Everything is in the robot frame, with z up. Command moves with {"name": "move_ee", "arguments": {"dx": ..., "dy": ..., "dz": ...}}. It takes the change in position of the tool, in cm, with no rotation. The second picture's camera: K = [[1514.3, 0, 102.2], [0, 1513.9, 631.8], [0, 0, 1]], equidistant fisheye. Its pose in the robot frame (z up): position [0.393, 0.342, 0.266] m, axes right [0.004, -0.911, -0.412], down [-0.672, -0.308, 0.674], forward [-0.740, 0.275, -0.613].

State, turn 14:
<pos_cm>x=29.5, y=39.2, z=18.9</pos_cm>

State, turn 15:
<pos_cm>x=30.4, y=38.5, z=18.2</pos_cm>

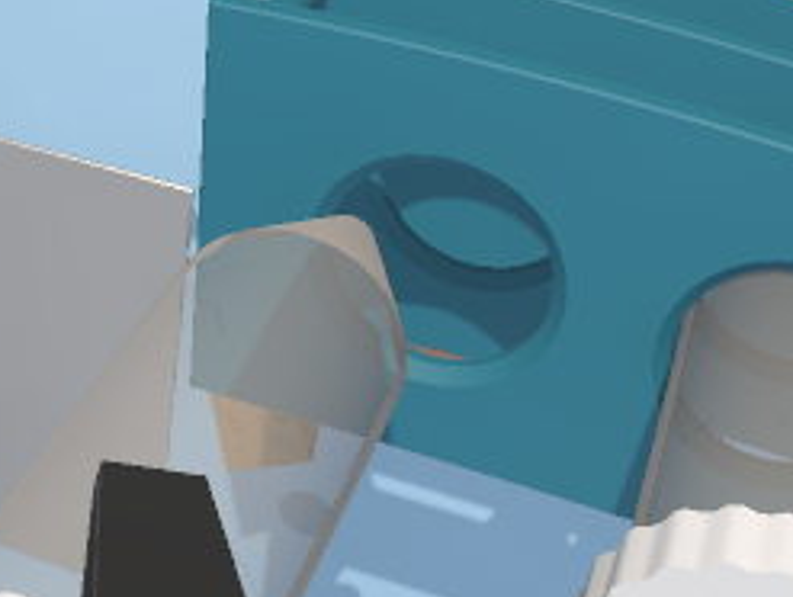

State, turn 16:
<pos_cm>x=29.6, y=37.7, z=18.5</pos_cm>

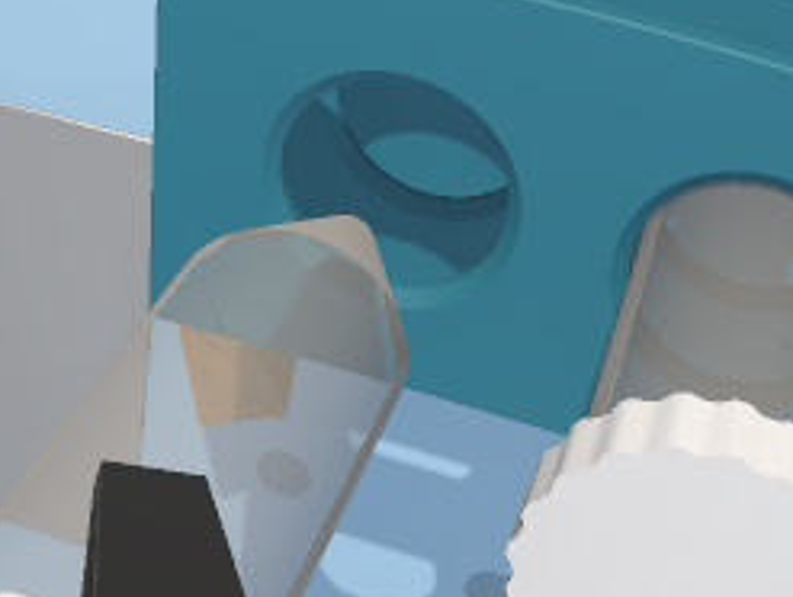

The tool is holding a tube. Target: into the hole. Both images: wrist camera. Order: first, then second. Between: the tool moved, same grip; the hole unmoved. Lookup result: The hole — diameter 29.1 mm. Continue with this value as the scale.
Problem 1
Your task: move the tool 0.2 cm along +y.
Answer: {"name": "move_ee", "arguments": {"dx": 0.0, "dy": 0.2, "dz": 0.0}}
